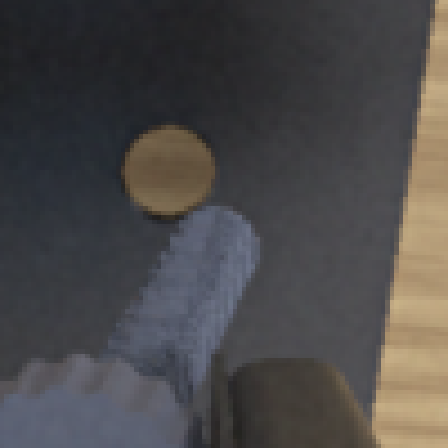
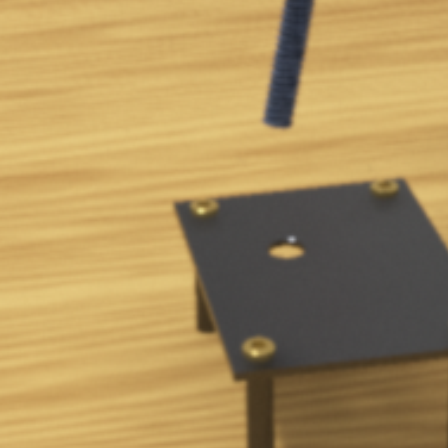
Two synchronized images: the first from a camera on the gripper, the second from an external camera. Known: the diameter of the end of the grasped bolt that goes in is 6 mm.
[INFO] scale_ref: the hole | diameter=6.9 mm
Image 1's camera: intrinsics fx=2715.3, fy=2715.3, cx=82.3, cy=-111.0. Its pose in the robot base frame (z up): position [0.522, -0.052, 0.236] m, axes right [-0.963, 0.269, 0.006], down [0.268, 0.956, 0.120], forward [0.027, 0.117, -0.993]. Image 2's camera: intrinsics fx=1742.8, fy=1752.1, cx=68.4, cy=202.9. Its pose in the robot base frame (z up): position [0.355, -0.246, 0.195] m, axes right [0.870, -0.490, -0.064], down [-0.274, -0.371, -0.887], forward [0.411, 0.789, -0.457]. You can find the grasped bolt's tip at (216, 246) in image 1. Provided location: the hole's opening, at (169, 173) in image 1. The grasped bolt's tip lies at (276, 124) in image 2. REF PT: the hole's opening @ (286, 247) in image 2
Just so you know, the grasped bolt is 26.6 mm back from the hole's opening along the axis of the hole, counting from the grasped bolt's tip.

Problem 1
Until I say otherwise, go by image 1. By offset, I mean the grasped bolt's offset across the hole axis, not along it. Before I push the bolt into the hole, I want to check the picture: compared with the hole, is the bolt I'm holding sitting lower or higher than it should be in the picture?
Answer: higher

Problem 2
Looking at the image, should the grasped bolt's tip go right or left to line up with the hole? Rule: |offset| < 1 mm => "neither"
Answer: left

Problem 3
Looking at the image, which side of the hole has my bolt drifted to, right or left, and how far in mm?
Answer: Right, 2.1 mm

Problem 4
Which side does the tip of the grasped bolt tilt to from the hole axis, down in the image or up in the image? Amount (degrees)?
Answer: up, 4.5°

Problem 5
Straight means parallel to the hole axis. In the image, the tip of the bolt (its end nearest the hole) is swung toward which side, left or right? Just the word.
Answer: right

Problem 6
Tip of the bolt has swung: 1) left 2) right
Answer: 2
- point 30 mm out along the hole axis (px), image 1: (186, 276)
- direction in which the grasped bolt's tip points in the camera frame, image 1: [0.22, -0.20, 0.96]
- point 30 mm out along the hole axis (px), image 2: (285, 103)
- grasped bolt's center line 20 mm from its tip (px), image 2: (296, 19)
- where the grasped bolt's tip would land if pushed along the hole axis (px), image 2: (278, 251)
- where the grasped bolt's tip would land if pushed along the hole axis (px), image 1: (197, 159)
